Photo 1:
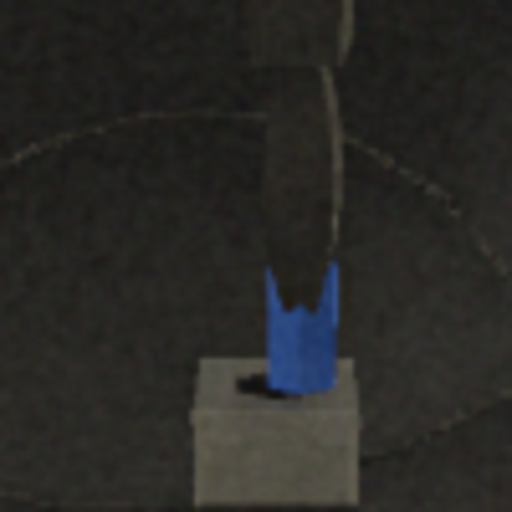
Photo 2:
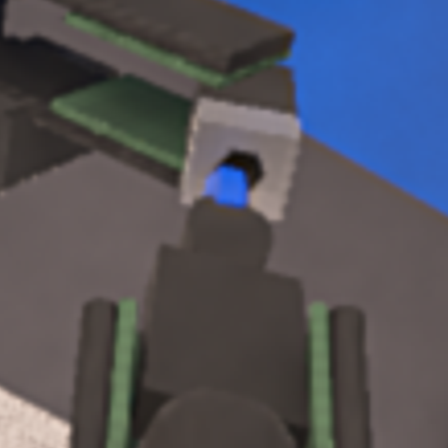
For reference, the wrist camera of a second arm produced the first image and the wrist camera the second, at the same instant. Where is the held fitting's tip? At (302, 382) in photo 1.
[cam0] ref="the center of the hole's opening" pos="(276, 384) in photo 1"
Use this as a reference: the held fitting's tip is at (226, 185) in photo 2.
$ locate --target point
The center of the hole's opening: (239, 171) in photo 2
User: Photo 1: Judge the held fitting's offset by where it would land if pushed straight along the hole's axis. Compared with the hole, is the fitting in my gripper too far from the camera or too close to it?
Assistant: It's too close to the camera.

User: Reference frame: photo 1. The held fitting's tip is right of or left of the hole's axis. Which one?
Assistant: Right

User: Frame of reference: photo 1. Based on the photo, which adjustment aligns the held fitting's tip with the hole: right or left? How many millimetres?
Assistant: 2 mm left
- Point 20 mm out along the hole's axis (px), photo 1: (276, 107)
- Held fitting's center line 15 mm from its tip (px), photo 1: (303, 175)
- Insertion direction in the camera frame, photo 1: [0.00, 0.94, 0.34]
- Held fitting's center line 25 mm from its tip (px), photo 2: (223, 291)
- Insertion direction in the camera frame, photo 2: [0.02, -0.48, 0.88]
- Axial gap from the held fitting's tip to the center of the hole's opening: 1 mm
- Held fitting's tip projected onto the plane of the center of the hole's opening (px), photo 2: (226, 183)
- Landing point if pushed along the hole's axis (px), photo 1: (302, 390)
